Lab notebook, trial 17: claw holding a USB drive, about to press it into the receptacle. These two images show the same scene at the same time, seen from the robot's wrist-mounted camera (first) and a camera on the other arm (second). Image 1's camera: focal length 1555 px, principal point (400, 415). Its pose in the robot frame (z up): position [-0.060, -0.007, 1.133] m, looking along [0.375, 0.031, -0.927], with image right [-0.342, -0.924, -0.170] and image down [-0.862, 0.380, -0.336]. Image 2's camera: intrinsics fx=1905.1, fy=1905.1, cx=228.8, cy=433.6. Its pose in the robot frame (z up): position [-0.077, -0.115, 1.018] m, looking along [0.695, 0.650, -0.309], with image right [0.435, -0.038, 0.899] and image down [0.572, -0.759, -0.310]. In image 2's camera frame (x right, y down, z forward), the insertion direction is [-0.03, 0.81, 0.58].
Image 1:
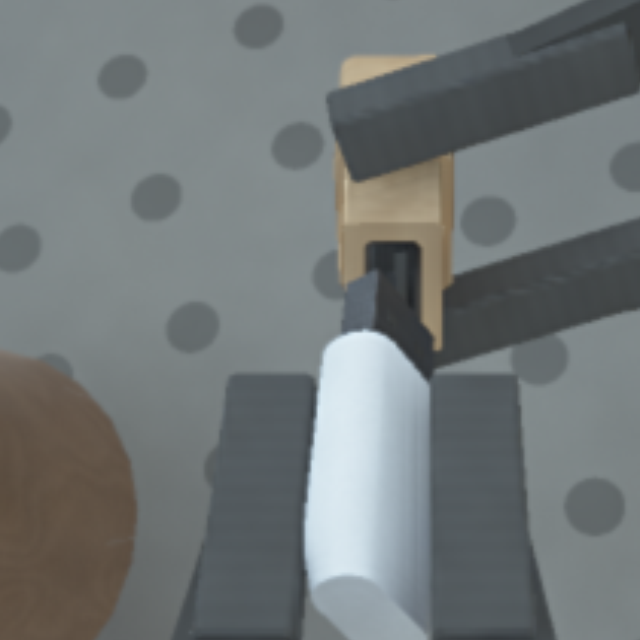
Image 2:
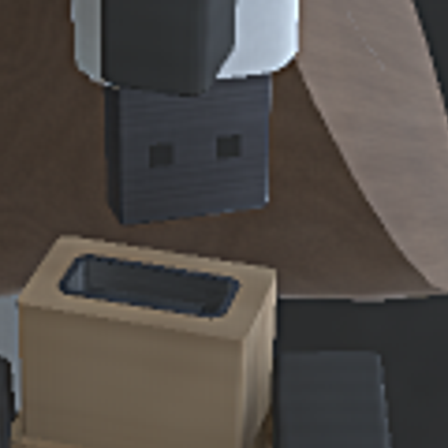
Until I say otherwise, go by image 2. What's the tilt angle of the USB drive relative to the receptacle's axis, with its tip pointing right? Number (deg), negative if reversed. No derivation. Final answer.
1
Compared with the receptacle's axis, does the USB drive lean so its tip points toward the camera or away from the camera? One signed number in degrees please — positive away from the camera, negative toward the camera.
-2
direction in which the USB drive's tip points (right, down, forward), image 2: [-0.01, 0.84, 0.55]
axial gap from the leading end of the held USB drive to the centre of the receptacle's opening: 7.8 mm
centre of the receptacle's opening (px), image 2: (149, 285)
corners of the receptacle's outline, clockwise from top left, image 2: (84, 258), (233, 282), (216, 314), (64, 289)
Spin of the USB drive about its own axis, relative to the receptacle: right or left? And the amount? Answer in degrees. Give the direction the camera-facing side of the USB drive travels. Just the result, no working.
right, 32°
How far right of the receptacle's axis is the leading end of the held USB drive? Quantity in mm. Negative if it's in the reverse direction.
2.9
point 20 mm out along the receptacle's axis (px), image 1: (391, 403)
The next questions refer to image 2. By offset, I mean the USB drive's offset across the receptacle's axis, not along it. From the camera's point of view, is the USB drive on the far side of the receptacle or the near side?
The near side
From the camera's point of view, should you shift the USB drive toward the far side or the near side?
The far side
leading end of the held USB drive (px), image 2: (187, 206)
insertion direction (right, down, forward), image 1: [0.01, -0.67, 0.74]
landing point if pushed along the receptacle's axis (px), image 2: (185, 290)
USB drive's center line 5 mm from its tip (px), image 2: (187, 147)
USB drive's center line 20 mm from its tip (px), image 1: (382, 436)
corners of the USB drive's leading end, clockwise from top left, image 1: (344, 282), (378, 266), (436, 337), (403, 352)
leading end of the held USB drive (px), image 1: (391, 310)
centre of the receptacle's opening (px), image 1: (393, 289)
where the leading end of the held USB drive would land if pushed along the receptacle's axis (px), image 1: (392, 268)
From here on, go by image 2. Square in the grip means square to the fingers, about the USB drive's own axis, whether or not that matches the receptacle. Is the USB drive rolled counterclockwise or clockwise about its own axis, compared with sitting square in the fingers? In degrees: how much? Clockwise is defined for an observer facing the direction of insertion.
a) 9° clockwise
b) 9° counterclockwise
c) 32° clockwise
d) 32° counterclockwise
d
